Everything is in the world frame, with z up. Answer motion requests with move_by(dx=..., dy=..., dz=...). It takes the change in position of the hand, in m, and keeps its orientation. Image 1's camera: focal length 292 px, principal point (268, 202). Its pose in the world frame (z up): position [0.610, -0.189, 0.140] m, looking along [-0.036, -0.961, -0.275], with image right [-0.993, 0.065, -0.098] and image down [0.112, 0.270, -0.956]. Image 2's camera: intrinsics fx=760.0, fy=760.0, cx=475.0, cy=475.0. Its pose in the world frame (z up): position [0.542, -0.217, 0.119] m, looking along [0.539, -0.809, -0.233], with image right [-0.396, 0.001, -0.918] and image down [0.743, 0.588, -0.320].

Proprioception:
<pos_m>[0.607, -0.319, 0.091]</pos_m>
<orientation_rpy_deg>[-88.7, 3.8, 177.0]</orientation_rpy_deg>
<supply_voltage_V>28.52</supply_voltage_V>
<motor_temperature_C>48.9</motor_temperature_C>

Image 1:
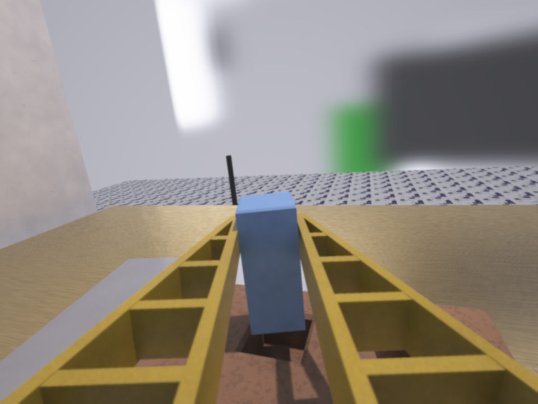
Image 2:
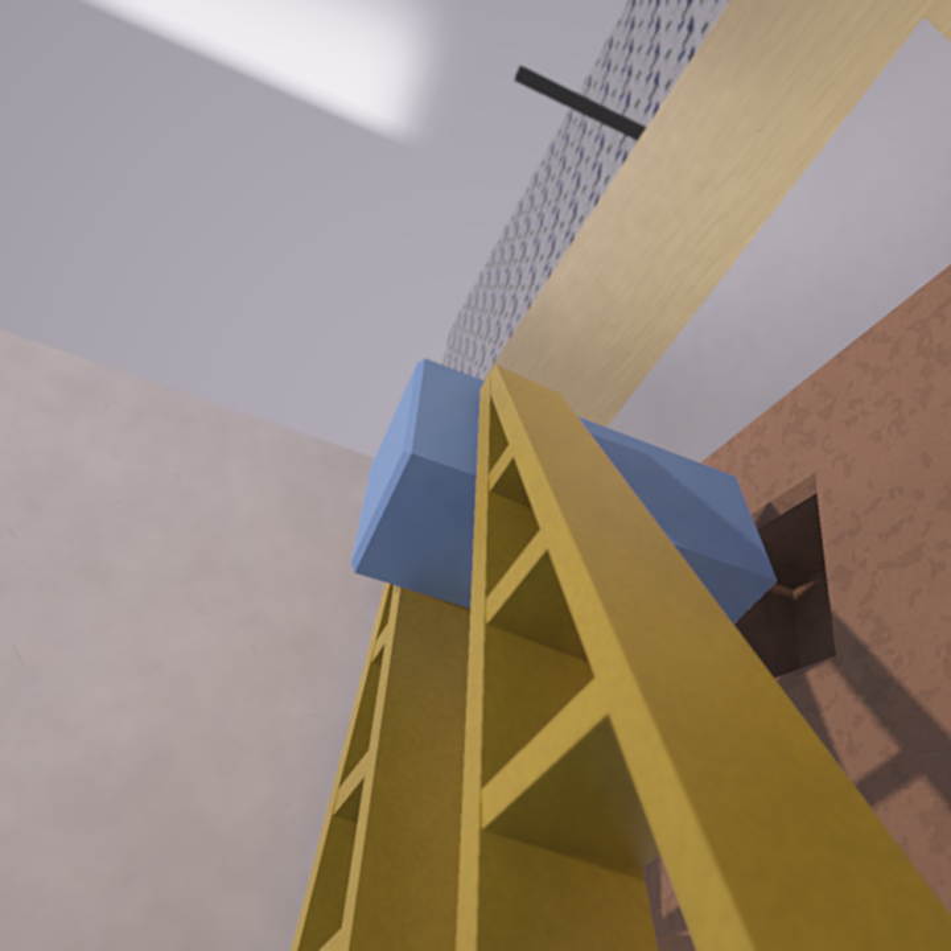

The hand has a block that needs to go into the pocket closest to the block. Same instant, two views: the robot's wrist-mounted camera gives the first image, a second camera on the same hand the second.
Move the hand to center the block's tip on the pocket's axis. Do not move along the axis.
move_by(dx=0.001, dy=0.001, dz=0.000)
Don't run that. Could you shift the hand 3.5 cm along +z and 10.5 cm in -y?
move_by(dx=0.000, dy=-0.105, dz=0.035)
